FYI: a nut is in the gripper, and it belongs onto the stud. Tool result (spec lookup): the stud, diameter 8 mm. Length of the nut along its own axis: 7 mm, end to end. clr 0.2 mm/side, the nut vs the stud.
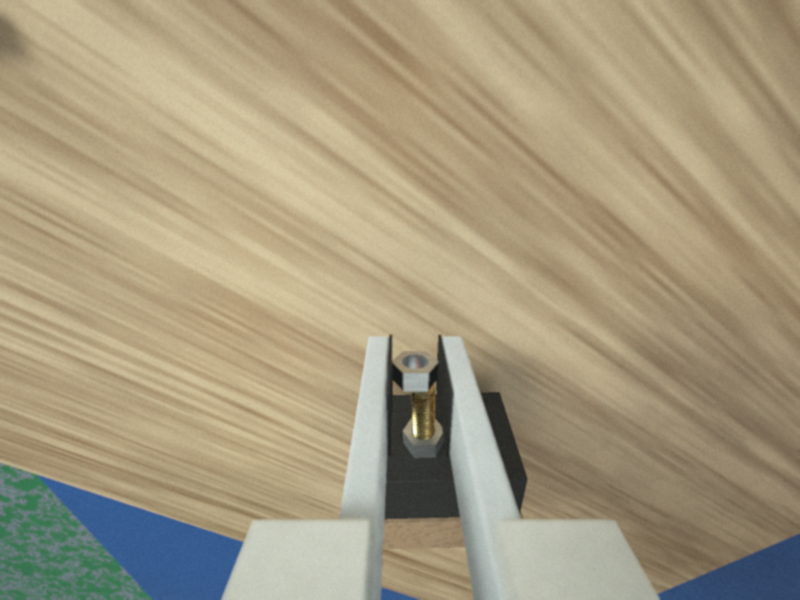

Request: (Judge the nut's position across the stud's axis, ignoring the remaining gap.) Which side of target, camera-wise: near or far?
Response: Near.
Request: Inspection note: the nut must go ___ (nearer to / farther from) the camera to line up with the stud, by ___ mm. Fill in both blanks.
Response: Farther from, 1.6 mm
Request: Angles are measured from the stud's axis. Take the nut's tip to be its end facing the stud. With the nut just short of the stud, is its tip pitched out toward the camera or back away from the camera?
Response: Out toward the camera
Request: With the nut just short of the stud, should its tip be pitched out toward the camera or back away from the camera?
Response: Back away from the camera
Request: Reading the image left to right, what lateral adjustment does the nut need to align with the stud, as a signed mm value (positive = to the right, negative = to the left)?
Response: +2.7 mm
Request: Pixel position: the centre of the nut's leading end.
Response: [414, 379]
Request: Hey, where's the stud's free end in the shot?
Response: [423, 388]
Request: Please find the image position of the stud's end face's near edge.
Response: [423, 397]
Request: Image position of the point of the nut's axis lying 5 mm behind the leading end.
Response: [415, 366]
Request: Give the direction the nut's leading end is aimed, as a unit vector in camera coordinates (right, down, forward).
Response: [0.00, 0.92, 0.38]
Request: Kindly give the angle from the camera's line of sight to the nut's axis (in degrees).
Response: 55
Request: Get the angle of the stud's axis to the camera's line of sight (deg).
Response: 46
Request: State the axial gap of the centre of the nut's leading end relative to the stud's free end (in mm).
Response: 5.3
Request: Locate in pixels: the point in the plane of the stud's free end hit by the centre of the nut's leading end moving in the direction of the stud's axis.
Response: [415, 392]
